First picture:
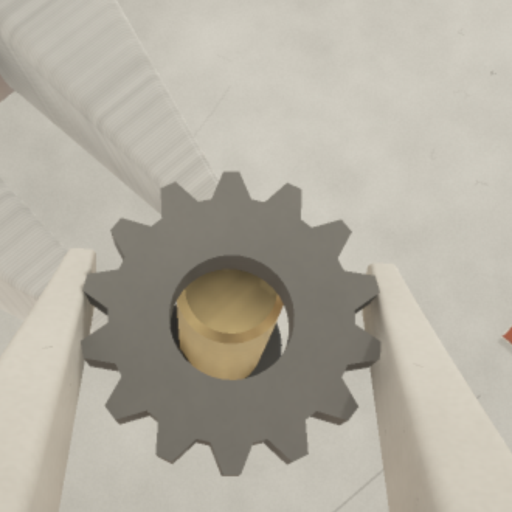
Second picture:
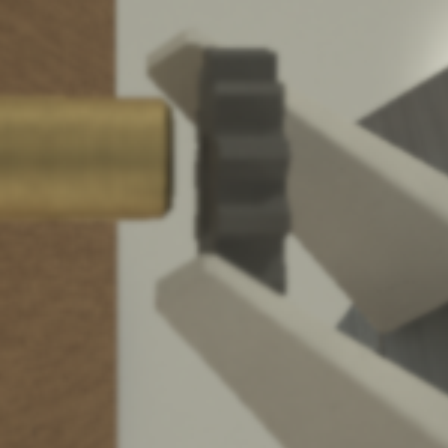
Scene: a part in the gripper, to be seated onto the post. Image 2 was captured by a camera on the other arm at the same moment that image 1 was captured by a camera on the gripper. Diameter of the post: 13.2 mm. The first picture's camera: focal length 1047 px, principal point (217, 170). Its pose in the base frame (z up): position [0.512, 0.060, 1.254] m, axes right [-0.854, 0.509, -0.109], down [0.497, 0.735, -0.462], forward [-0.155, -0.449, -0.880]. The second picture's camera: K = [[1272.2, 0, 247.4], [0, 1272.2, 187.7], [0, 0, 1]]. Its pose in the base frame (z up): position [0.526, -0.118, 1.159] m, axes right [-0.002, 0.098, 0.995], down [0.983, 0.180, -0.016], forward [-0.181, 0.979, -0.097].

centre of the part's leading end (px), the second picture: (205, 194)
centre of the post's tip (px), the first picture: (231, 287)
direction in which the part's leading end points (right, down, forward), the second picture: [-0.99, 0.00, -0.12]
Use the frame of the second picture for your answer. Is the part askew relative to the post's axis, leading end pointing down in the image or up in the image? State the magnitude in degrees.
0.0 deg
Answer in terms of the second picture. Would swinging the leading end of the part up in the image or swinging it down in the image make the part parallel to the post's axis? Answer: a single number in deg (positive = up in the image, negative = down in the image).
0.0
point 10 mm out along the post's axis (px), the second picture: (264, 158)
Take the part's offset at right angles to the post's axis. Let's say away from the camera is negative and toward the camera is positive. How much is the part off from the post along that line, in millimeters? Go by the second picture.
-3.8 mm
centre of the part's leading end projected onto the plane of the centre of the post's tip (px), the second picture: (169, 194)
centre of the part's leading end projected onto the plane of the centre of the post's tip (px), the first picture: (228, 332)
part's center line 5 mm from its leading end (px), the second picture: (249, 194)
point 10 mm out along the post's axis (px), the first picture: (234, 268)
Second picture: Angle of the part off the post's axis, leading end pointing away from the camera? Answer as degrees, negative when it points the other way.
0.0
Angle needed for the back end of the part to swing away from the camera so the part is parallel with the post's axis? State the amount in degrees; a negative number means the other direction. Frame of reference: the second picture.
0.0
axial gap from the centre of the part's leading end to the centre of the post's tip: 3.9 mm
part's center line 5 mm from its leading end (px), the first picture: (231, 319)
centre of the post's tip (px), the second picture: (171, 158)
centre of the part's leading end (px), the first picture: (229, 327)
